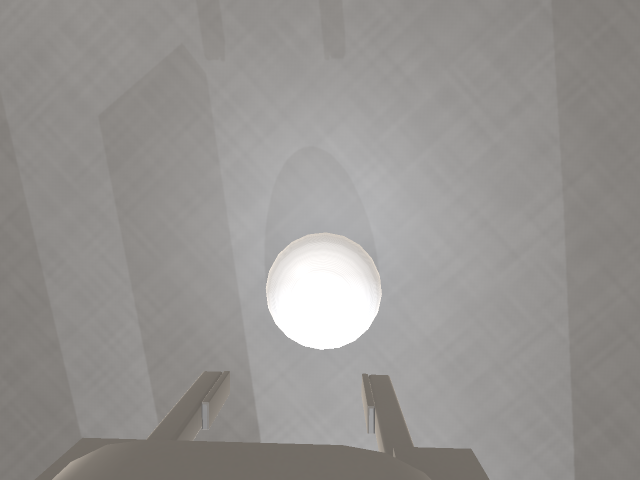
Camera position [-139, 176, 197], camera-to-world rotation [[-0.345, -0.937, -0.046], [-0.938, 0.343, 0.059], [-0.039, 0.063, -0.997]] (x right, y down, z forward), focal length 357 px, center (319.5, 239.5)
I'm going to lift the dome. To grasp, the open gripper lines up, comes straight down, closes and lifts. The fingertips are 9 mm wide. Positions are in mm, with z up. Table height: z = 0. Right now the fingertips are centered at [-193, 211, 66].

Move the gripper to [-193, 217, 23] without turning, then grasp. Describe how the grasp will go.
A finger catches its edge, and pushes it aside.
